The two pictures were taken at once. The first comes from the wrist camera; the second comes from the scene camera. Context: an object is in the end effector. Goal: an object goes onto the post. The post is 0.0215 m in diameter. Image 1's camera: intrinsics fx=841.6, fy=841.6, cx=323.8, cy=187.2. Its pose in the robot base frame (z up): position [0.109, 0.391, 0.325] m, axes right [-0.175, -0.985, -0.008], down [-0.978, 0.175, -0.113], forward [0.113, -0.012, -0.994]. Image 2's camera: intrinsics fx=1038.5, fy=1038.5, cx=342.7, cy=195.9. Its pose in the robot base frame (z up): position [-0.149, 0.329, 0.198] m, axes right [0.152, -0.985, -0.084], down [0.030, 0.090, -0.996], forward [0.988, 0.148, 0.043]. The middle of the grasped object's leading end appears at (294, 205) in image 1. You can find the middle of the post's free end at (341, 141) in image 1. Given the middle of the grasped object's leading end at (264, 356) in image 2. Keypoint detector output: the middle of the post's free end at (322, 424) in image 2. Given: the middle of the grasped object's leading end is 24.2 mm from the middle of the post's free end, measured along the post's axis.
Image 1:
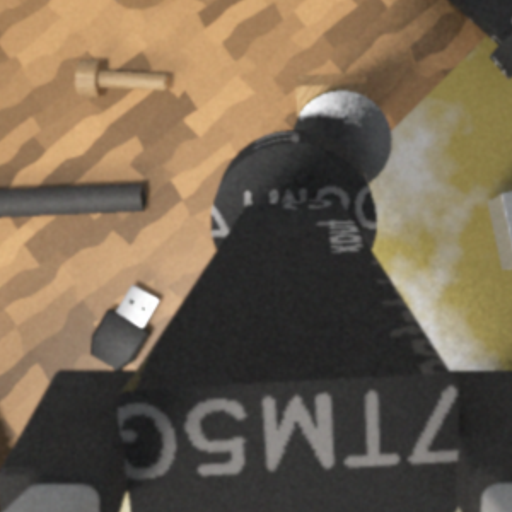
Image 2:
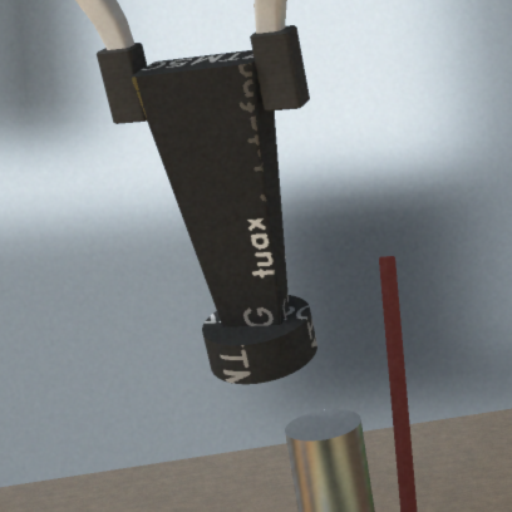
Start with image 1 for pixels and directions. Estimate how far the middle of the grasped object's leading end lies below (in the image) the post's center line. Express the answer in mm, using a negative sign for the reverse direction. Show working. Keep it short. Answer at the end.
Leading end at (294, 205), post at (341, 141)
Gap along the axis ≈ 24.2 mm
Pushed straight on, it lands at (298, 190)
Its miss has a component of 49.0 px down in the image
Scale that way ≈ 4.64 px/mm
Offset = 49.0 / 4.64 = 10.6 mm
=> 10.6
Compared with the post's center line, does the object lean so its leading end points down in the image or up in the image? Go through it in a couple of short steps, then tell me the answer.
Leading end at (294, 205)
50 mm back along its center line: (293, 317)
If it were straight, that would be at (281, 256)
The difference has a component of 62.5 px down in the image
At about 7.61 px/mm, that's 62.5 / 7.61 = 8.2 mm
Its back end leans asin(8.2 / 50) = 9° that way, so its leading end points up in the image
=> up
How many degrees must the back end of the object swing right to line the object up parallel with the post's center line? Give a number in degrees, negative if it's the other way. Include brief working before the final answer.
Leading end at (294, 205)
50 mm back along its center line: (293, 317)
If it were straight, that would be at (281, 256)
The difference has a component of 10.8 px right
At about 7.76 px/mm, that's 10.8 / 7.76 = 1.4 mm
Its back end leans asin(1.4 / 50) = 2° that way, so its leading end points left
=> -2
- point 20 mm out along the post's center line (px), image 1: (344, 147)
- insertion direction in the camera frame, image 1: [0.00, -0.11, 0.99]
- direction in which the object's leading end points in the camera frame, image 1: [-0.03, -0.27, 0.96]
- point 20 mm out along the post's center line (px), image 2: (312, 356)
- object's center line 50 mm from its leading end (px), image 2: (226, 182)
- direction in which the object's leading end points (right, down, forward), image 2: [0.16, 0.93, 0.33]
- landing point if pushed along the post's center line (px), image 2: (278, 441)
